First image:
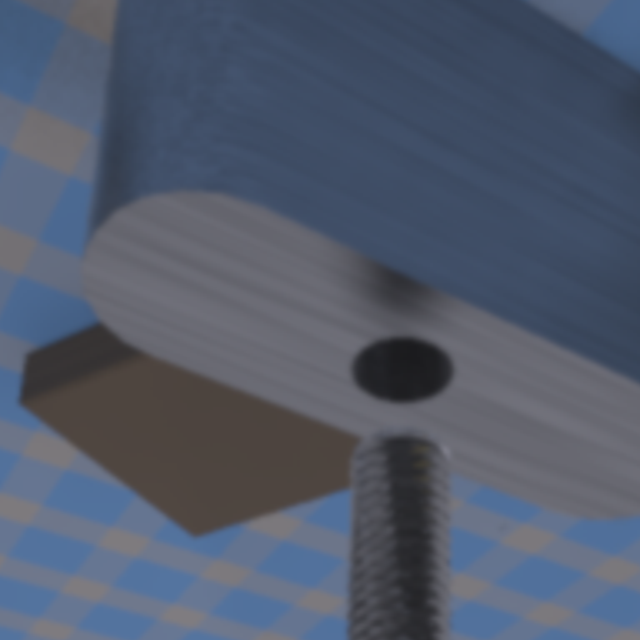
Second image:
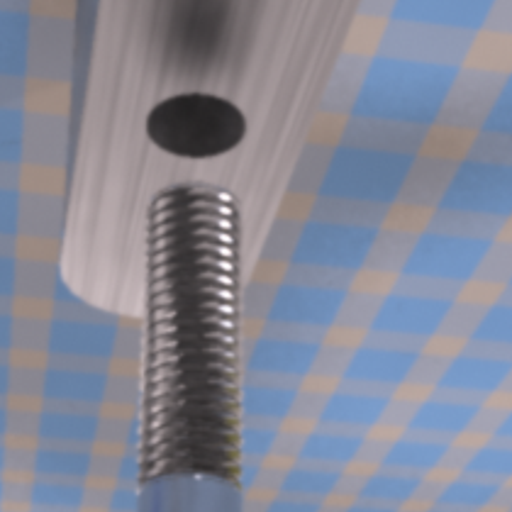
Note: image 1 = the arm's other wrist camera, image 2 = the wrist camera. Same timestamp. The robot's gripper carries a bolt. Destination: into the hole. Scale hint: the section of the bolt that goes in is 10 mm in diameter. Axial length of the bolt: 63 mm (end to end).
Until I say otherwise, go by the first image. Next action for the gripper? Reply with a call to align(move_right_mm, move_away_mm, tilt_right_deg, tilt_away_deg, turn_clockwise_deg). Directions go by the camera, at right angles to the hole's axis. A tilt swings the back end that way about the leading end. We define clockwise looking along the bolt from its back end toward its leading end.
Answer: align(0.0, 0.0, 0, 0, 0)
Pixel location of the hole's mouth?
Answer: [402, 371]
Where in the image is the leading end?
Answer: [401, 455]
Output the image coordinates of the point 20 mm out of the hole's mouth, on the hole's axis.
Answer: [400, 540]
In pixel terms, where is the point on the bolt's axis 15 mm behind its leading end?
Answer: [399, 587]
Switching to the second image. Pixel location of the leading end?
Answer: [194, 208]
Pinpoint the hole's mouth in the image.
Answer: [196, 126]
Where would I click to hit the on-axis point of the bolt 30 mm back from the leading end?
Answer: [190, 479]
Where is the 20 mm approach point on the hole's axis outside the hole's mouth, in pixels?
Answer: [193, 291]
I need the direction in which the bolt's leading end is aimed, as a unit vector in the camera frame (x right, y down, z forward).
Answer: [0.01, -0.92, 0.39]
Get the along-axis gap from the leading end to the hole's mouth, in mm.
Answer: 10.2 mm
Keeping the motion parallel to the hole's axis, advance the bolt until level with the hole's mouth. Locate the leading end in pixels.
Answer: [196, 126]
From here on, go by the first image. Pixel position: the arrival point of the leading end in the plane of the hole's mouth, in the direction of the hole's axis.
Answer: [402, 371]
